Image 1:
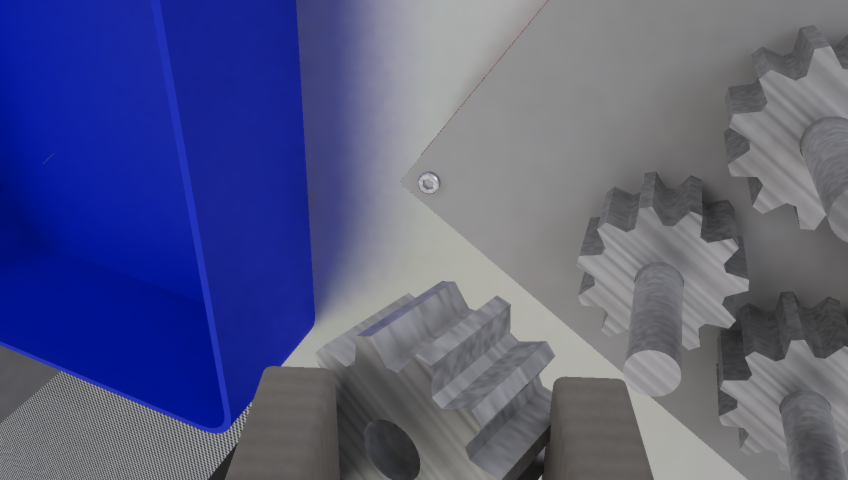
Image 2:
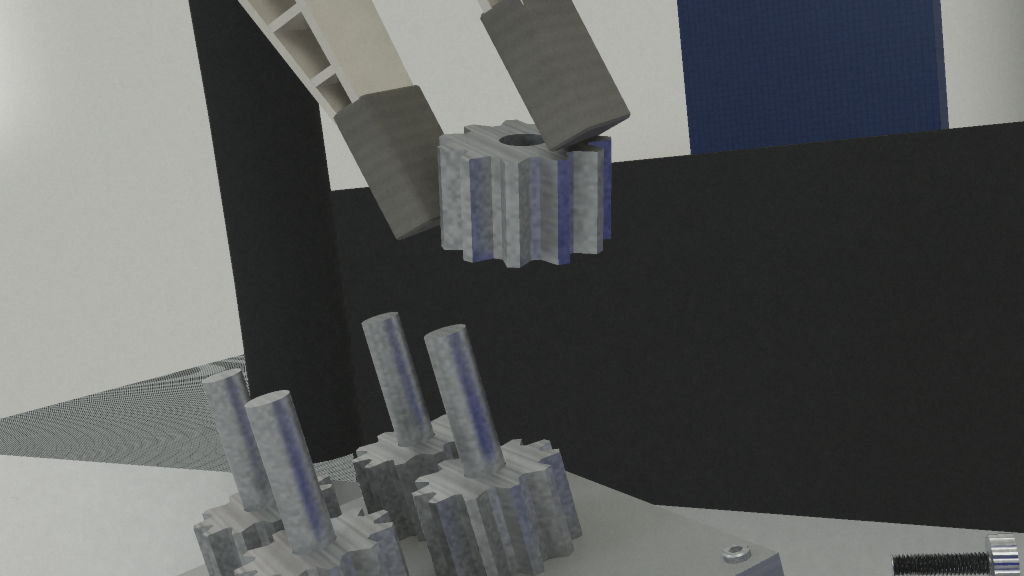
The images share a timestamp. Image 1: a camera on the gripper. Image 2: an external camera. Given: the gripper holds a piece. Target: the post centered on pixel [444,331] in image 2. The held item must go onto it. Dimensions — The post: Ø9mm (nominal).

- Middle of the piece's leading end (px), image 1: (469, 383)
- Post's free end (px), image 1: (651, 373)
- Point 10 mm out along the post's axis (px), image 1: (648, 412)
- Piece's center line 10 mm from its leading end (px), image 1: (431, 416)
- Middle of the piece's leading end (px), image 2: (525, 238)
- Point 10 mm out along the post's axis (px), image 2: (431, 285)
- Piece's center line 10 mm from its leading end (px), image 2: (524, 188)
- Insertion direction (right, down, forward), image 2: [0.26, 0.95, 0.18]
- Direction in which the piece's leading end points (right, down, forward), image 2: [0.02, 0.93, 0.36]
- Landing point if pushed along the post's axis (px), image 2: (548, 320)
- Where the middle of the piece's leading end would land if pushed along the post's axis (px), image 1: (494, 325)

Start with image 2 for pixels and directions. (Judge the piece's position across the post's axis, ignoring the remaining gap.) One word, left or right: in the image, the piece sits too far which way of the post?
right

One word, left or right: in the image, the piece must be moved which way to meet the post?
left

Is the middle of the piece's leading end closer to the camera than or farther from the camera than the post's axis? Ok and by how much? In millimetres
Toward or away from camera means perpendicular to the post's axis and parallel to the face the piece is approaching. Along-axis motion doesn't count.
16.6 mm closer

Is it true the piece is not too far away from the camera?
Yes

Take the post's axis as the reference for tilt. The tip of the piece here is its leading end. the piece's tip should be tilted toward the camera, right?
yes

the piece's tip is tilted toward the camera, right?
no

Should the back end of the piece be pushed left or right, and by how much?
Left, 13°

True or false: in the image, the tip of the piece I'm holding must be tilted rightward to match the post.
True

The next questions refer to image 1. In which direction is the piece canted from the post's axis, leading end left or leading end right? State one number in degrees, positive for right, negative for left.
+17
